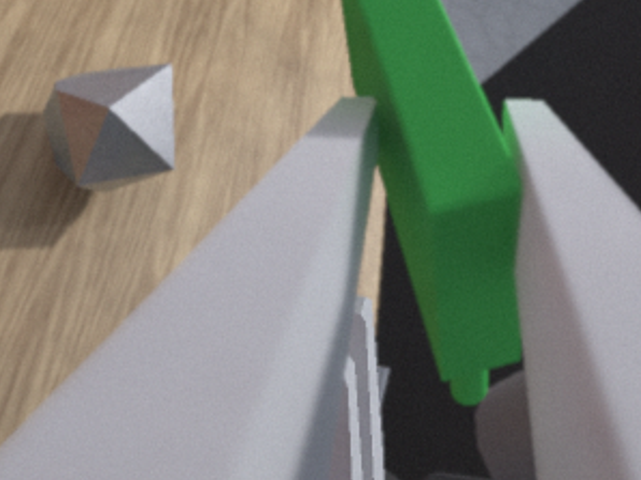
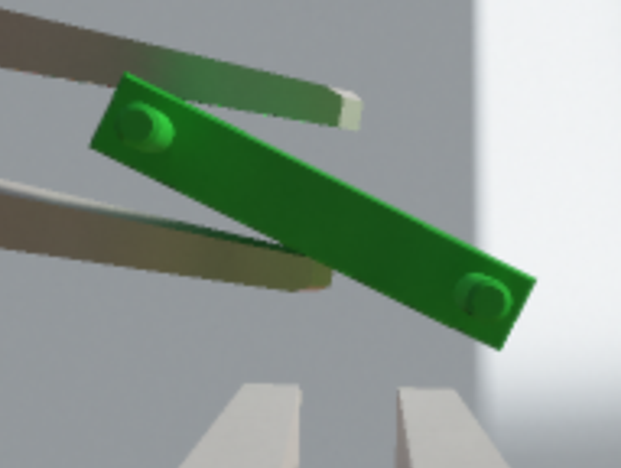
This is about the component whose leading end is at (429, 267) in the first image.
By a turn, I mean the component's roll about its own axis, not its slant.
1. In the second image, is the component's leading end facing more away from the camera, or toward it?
Toward
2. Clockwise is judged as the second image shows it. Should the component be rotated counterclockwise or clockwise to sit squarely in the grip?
Counterclockwise
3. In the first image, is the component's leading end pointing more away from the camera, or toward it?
Away
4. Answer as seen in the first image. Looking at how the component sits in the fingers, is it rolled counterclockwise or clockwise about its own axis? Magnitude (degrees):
16.5° counterclockwise
